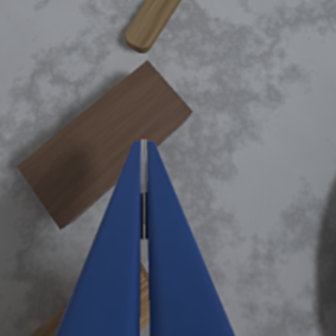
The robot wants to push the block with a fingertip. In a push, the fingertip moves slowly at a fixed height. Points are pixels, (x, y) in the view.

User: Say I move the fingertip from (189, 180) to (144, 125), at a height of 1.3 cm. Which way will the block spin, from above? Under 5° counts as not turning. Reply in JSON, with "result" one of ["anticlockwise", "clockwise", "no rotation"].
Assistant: {"result": "anticlockwise"}
